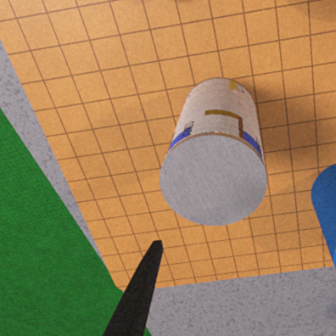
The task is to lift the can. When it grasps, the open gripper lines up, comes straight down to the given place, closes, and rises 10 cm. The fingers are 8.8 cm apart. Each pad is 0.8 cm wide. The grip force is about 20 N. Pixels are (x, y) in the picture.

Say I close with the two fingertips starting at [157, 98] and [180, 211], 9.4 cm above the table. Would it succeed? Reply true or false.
false
